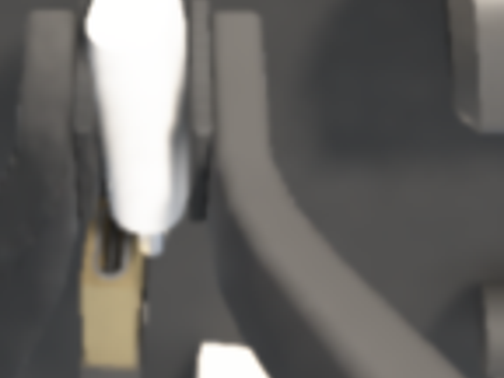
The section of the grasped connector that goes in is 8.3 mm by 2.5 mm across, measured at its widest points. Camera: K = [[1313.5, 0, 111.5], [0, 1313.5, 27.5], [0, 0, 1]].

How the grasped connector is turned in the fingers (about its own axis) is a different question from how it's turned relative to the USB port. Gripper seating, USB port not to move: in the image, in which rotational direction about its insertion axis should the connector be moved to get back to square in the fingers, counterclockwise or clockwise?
Counterclockwise
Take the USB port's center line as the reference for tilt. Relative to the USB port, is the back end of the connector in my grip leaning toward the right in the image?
No
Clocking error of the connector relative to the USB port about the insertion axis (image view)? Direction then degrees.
CW 8 deg
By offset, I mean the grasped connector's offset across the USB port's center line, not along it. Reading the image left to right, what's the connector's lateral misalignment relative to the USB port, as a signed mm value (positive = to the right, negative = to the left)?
+5.0 mm
